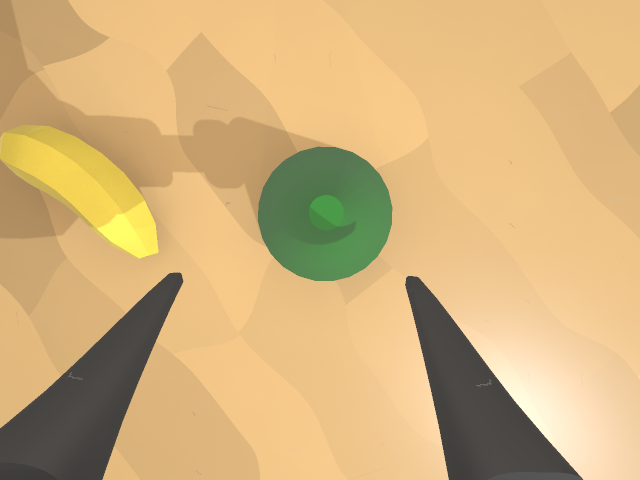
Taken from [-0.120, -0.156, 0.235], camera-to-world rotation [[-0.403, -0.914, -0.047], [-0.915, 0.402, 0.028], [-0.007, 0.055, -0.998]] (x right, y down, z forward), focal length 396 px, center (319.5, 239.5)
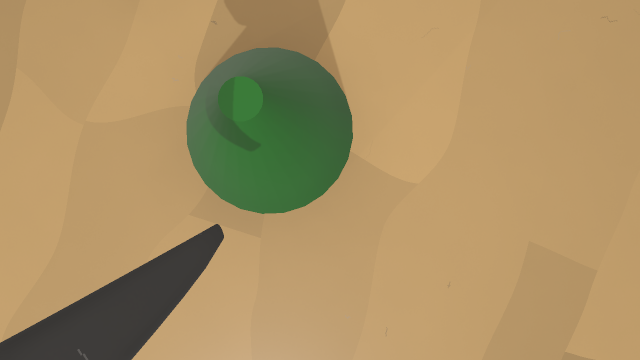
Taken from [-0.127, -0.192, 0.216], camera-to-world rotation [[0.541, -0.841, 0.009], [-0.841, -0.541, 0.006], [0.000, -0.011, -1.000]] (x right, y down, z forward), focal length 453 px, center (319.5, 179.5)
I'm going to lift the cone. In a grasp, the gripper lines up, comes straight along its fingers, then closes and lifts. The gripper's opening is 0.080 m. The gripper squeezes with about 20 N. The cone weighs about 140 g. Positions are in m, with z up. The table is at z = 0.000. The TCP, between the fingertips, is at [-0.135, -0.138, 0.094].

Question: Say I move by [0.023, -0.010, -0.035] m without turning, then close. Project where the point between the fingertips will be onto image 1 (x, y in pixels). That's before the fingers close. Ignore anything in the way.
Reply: [299, 209]

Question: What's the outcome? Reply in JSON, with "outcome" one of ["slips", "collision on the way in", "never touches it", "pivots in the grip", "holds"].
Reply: {"outcome": "holds"}

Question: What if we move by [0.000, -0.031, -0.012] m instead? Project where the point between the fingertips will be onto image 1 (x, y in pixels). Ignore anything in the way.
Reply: [370, 242]

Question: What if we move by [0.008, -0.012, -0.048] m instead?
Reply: [316, 238]

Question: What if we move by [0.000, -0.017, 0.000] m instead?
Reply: [336, 260]

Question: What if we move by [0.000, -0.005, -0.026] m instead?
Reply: [308, 265]

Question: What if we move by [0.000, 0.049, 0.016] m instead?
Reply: [152, 347]

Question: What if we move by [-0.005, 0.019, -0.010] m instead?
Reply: [256, 306]

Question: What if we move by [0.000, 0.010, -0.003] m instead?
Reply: [268, 289]
